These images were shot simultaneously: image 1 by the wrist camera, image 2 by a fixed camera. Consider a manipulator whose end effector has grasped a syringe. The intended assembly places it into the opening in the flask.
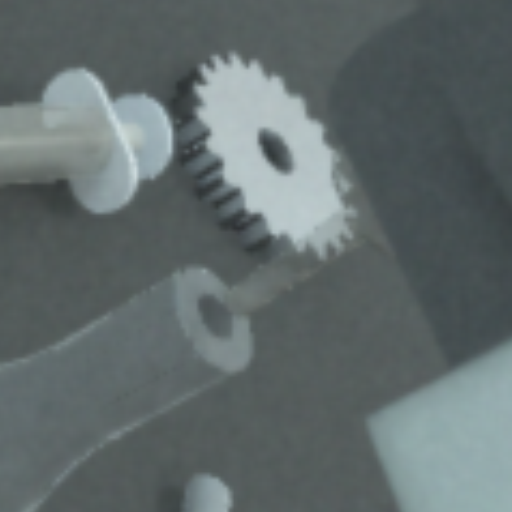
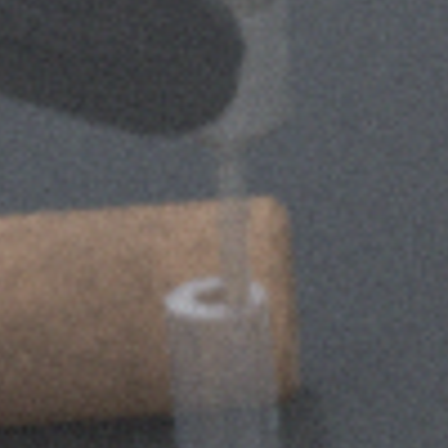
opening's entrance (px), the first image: [215, 316]
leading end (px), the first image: [234, 305]
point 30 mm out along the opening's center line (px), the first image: [441, 188]
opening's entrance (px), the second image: [215, 296]
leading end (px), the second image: [237, 302]
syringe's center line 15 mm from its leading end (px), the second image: [230, 177]
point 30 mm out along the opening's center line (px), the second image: [192, 50]
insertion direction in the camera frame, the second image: [0.04, 0.95, 0.31]
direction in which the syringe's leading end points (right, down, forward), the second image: [0.01, 0.97, 0.25]
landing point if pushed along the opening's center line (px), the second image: [237, 304]
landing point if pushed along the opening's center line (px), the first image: [233, 306]

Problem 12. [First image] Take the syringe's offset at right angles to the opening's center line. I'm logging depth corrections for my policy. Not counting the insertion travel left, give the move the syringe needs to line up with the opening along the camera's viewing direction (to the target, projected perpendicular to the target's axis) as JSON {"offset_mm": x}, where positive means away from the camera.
{"offset_mm": -3.8}

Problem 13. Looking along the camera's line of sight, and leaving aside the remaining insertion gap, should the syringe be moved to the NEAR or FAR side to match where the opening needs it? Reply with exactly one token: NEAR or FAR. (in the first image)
NEAR

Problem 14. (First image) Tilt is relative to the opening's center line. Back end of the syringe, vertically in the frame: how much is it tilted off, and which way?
3°, up

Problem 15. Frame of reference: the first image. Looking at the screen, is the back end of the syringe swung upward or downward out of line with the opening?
upward

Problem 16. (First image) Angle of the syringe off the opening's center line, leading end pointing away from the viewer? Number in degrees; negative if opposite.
1

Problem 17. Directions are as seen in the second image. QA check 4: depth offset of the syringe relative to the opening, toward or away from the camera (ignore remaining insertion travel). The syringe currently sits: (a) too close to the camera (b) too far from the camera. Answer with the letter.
a

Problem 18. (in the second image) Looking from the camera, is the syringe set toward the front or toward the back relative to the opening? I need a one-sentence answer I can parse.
It is set toward the front.
